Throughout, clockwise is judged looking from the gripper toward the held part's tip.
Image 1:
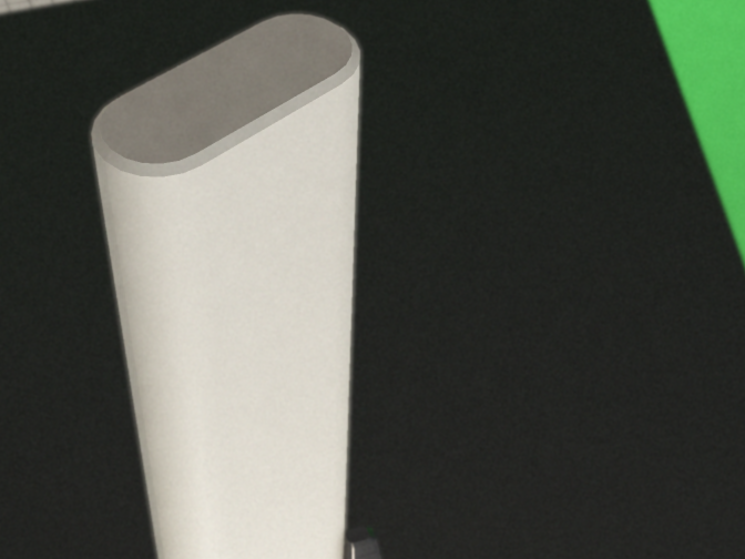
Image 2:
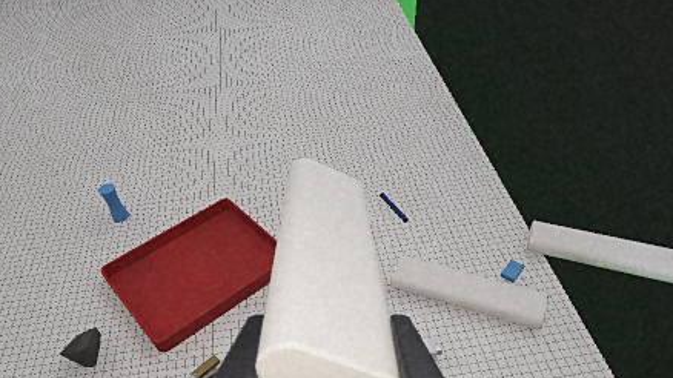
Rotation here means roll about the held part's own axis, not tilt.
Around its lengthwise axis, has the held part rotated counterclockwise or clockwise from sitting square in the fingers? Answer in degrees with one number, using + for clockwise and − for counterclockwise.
25.2
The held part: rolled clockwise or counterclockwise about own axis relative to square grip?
Clockwise
